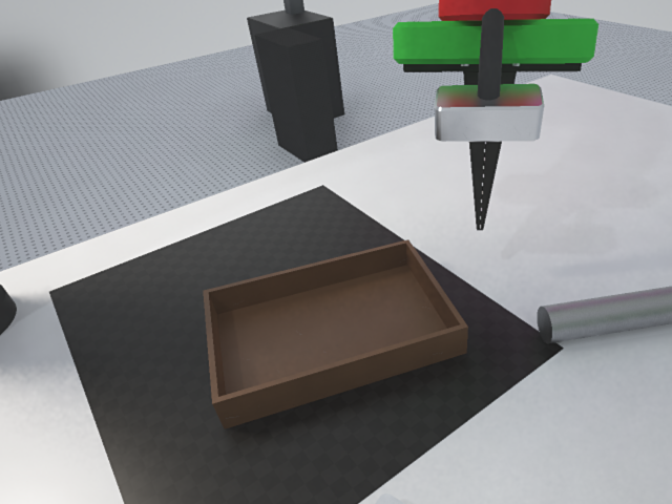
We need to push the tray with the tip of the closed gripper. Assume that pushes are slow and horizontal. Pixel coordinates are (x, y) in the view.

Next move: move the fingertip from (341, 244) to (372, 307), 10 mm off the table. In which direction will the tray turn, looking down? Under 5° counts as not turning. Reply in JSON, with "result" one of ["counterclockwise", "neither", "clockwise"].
{"result": "clockwise"}
